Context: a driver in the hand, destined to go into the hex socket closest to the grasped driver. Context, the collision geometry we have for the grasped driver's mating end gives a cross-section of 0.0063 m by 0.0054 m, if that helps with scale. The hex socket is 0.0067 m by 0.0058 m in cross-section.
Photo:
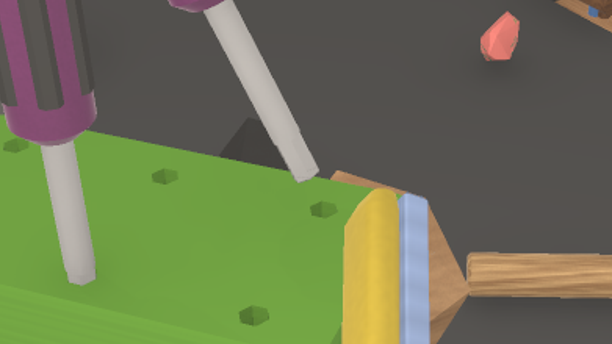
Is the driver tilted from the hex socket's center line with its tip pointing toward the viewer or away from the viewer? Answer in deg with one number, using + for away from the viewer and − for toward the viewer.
-11
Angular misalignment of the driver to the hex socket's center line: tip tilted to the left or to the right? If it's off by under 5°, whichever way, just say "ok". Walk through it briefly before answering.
Tip at [307, 175]
30 mm back along its center line: [243, 55]
If it were straight, that would be at [301, 53]
The difference has a component of 58.4 px to the left
At about 4.92 px/mm, that's 58.4 / 4.92 = 11.9 mm
Its back end leans asin(11.9 / 30) = 23° that way, so its tip points to the right
Answer: right
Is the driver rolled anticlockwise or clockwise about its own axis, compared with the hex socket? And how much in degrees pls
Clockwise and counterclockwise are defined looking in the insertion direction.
anticlockwise, 12°
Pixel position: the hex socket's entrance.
[323, 209]
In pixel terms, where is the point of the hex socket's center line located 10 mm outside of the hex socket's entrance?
[322, 172]
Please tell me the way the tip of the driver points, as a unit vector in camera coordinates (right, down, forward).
[0.41, 0.78, 0.47]
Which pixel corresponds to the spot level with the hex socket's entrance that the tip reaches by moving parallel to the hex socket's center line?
[308, 209]
